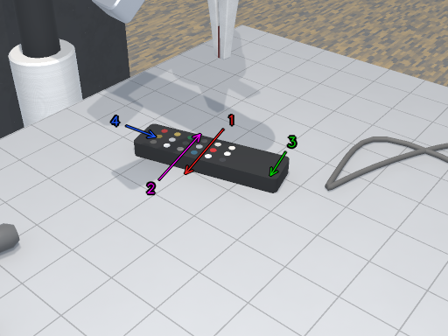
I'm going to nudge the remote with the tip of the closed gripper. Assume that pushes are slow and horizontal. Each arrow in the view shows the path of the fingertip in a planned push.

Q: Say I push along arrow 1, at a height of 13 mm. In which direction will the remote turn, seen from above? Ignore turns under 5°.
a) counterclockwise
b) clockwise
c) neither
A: a
